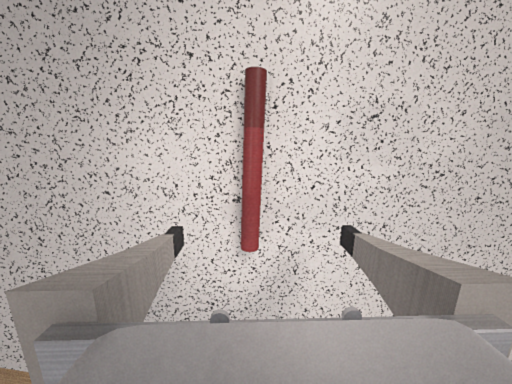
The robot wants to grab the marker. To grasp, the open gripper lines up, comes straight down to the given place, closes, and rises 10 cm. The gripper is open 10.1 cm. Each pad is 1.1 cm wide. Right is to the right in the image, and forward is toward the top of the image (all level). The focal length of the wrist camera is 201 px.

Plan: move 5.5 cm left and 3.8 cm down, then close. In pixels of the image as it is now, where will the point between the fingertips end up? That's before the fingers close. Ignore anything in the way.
(192, 217)

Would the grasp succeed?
No.

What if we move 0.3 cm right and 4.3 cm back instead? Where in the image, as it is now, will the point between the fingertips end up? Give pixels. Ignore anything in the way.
(266, 293)

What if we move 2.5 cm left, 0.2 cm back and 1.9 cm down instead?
(226, 227)

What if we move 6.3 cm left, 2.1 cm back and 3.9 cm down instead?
(184, 239)
